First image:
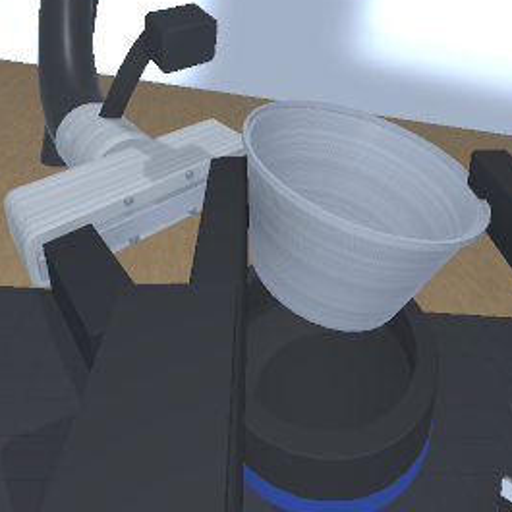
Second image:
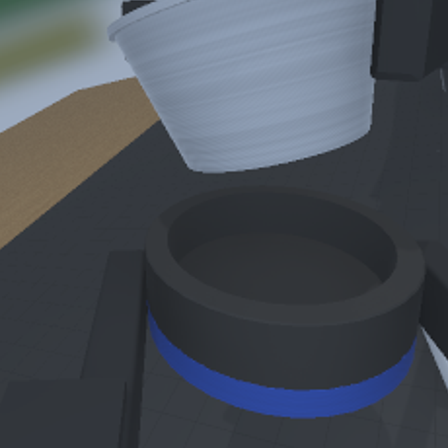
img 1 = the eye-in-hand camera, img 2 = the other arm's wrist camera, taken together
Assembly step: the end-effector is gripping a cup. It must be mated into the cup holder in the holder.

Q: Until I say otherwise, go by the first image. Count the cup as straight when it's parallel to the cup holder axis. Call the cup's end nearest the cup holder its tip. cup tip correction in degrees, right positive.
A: 15
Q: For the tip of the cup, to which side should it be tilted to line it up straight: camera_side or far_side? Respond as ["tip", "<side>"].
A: ["tip", "far_side"]
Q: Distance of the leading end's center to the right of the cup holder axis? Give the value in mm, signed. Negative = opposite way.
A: 1.4
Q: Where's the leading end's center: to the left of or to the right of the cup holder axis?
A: Right
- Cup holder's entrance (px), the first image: [318, 328]
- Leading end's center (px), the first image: [324, 262]
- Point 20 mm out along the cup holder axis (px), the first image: [319, 279]
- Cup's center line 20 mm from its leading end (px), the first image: [343, 209]
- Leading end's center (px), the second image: [274, 144]
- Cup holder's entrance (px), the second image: [276, 235]
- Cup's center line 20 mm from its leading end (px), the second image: [257, 70]
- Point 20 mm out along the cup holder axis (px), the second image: [278, 168]
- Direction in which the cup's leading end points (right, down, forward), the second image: [0.25, 0.96, 0.12]
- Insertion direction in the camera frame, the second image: [0.03, 0.96, 0.28]
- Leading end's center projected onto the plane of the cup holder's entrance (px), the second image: [271, 234]
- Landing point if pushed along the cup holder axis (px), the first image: [322, 328]
